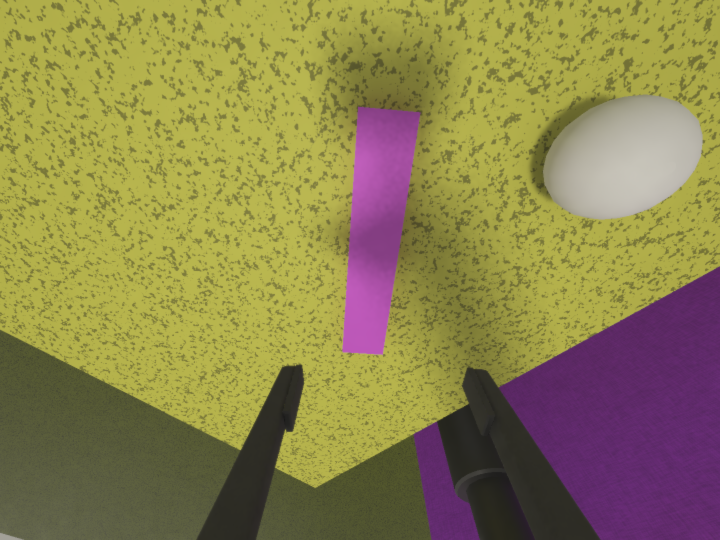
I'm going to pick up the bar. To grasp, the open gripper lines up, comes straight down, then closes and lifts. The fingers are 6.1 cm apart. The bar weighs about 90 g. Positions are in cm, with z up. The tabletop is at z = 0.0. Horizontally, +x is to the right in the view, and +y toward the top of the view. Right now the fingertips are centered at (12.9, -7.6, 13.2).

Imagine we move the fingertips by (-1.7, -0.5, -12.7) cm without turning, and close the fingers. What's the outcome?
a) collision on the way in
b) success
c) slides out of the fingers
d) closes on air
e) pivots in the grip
a

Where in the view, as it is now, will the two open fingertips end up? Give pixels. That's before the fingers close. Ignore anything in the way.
(313, 252) and (389, 253)

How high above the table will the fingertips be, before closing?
0.5 cm
